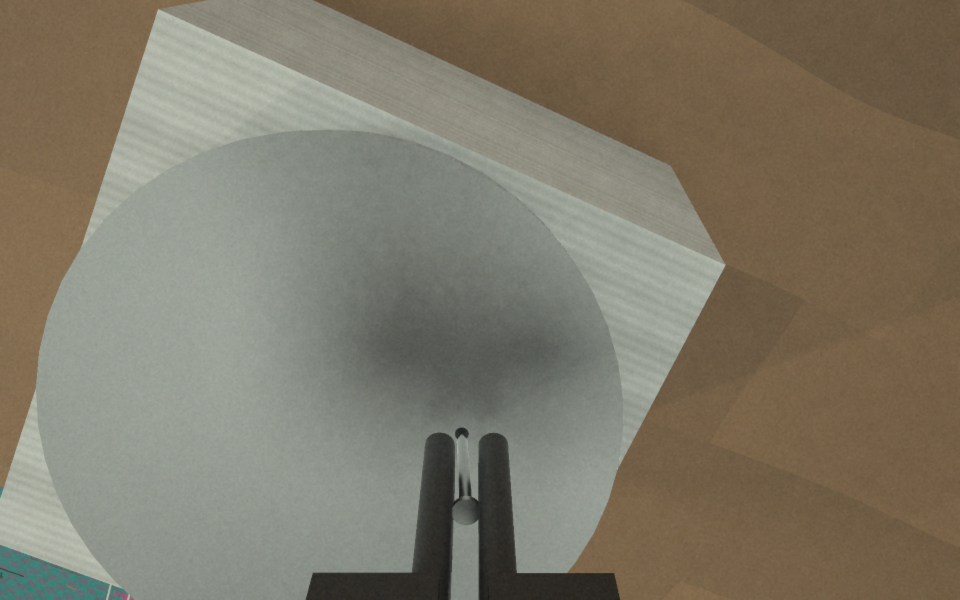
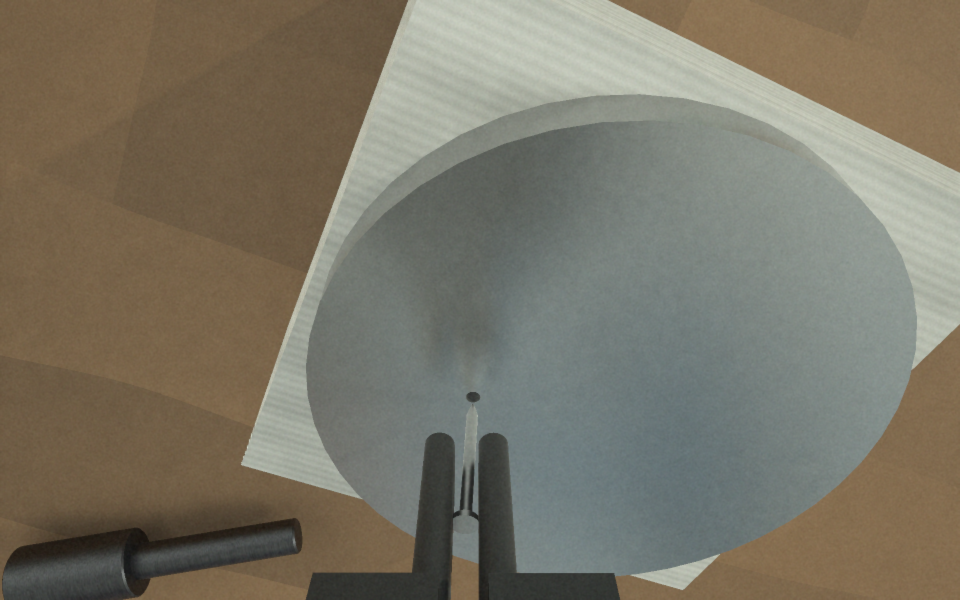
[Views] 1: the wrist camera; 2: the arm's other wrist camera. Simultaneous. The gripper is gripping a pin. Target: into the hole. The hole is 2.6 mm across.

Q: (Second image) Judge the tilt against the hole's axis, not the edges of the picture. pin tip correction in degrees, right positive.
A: -2
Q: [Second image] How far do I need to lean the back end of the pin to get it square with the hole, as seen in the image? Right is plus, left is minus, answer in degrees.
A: 2°
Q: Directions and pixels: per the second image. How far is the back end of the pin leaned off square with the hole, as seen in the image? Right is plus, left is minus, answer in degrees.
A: -2°
